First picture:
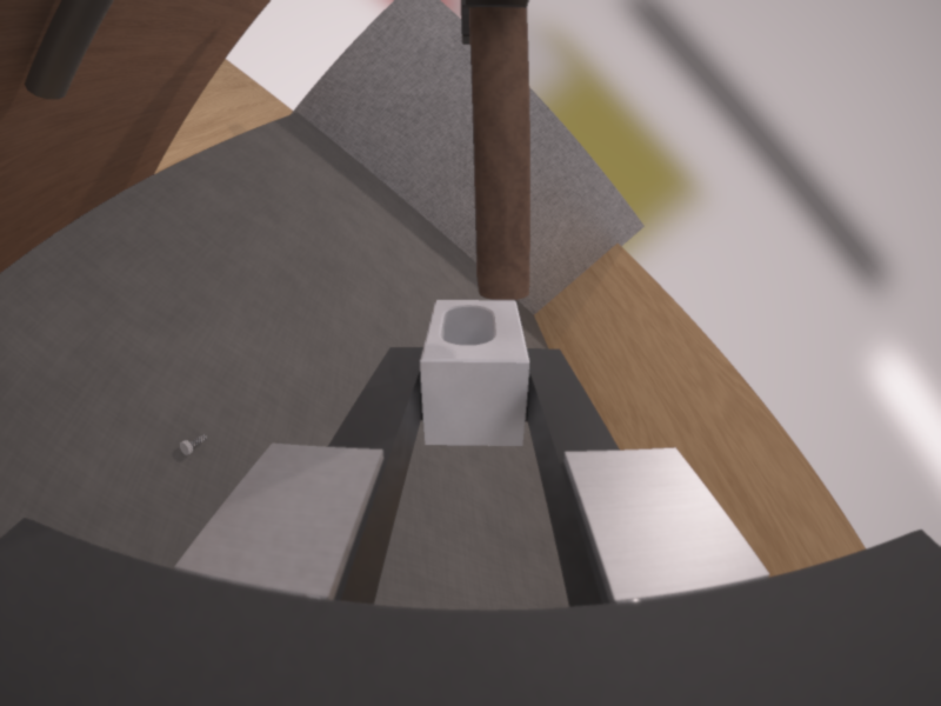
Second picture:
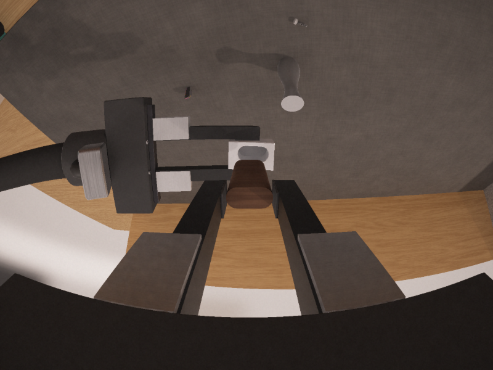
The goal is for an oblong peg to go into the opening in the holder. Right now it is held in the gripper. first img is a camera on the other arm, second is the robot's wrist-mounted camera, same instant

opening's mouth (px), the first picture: [468, 323]
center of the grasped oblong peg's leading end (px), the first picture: [501, 283]
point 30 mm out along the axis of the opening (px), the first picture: [468, 233]
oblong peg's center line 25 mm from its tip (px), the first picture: [501, 204]
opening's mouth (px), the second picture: [252, 154]
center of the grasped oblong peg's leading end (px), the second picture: [249, 167]
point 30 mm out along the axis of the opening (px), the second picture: [253, 160]
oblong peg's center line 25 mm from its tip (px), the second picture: [249, 173]
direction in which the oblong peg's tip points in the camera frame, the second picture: [0.01, -0.30, 0.95]
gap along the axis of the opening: 14.9 mm
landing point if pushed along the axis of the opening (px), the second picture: [249, 163]
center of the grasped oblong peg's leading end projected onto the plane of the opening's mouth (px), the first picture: [500, 327]
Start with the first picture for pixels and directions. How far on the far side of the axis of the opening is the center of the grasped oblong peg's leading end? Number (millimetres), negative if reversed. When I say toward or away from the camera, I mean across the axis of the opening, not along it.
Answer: -3.2
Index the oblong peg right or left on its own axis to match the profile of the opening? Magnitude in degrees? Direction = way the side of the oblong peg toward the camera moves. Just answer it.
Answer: 2 deg left
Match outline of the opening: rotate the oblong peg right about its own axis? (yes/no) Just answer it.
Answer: no
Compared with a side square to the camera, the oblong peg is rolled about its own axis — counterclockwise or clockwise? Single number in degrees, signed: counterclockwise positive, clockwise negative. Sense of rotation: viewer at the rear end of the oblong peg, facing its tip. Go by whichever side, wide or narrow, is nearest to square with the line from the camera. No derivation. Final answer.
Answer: 5
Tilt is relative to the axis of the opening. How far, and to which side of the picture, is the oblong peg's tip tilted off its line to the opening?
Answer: 2° to the right
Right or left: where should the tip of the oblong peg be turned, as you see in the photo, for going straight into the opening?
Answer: left
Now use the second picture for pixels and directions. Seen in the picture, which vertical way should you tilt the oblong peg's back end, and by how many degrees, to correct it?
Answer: Down, 2°
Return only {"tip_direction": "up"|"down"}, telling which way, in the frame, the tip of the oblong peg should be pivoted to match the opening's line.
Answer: {"tip_direction": "up"}
